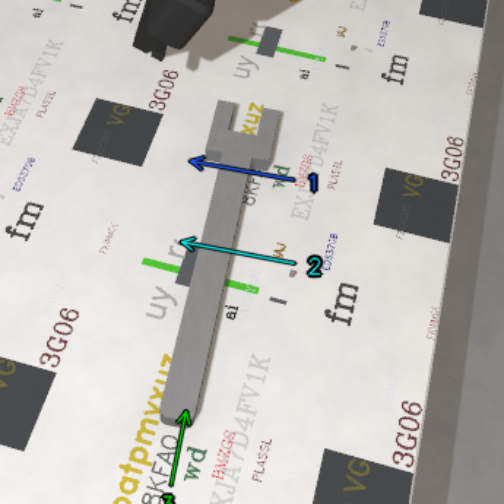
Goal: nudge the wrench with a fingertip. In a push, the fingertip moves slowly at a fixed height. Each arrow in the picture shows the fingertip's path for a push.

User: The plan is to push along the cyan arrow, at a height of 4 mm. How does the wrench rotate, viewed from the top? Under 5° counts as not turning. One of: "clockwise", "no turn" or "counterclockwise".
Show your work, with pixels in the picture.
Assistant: The push goes from (294, 263) to (181, 242).
In the picture, it goes mostly left.
The center of mass is at (219, 234).
The push's line passes below the center of mass.
Pushing left, below the center of mass, turns it clockwise.
Answer: clockwise
